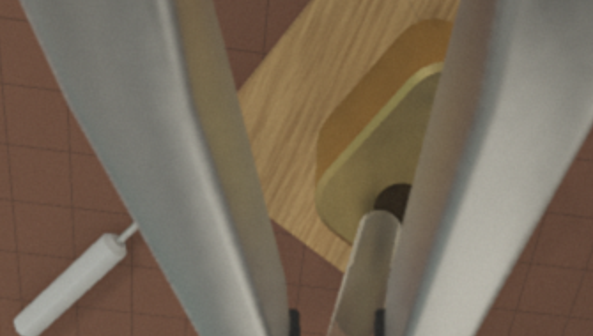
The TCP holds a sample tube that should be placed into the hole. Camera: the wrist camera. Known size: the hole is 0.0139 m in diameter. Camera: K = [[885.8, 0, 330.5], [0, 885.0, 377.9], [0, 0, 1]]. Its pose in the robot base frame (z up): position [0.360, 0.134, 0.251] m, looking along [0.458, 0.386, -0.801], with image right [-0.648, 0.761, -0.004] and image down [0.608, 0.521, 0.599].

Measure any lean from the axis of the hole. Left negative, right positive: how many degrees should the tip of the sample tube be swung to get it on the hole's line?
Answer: -8°
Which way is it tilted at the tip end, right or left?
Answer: right
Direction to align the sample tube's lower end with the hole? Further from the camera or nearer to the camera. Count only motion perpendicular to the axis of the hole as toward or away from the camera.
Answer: nearer
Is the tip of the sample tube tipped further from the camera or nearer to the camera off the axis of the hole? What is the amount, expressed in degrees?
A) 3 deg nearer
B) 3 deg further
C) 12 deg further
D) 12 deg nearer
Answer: B
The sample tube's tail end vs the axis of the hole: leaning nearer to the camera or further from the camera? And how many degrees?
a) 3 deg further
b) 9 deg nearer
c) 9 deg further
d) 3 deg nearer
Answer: d
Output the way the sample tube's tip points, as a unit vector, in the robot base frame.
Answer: [-0.06, 0.13, -0.99]
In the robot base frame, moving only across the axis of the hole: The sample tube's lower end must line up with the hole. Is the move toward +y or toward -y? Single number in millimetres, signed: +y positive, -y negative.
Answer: +2
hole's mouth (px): (400, 208)
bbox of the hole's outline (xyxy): [373, 183, 427, 232]
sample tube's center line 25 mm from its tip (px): (369, 274)
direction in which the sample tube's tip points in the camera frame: [0.15, -0.56, 0.81]
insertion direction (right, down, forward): [0.00, -0.60, 0.80]
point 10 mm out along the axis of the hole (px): (403, 226)
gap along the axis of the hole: 6 mm
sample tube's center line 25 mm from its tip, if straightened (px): (384, 278)
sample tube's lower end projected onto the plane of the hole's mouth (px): (379, 218)
